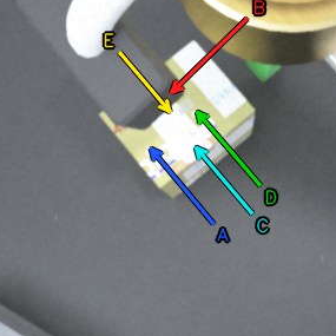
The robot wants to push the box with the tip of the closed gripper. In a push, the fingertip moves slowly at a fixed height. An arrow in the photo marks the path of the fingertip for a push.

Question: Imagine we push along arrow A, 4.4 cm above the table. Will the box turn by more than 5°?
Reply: Yes

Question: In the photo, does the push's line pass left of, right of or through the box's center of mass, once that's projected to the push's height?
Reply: Left of it

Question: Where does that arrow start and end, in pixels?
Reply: From (212, 223) to (151, 149)
